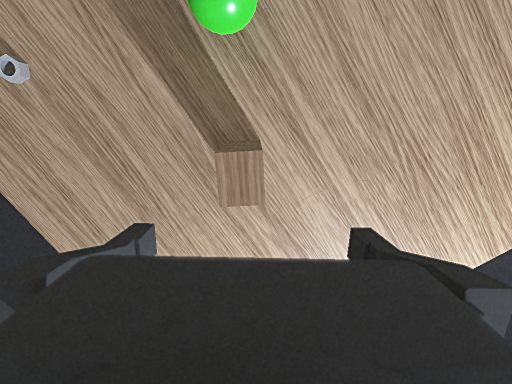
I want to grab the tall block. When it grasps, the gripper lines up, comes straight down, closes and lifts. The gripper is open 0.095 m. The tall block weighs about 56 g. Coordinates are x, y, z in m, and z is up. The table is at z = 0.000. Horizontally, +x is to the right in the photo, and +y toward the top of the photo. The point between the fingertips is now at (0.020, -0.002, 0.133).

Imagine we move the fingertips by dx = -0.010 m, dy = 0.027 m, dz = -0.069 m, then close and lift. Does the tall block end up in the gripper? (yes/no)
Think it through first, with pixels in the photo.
Open fingertips: (173, 162) and (304, 165)
Their height above the table: 0.063 m
Way in: clear.
The fingers overlap it by 0.032 m from their tips.
Width at the pads: 0.029 m
Once gripped, the pads press on it head-on.
Weight: about 56 g
Center of mass: (243, 166), 0.004 m horizontally from the middle of where it's gripped
The pads can hold that.
Answer: yes

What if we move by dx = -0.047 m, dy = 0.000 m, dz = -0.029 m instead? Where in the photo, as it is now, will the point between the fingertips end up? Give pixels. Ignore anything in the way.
(174, 219)

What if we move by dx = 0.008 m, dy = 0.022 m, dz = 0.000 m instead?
(270, 198)
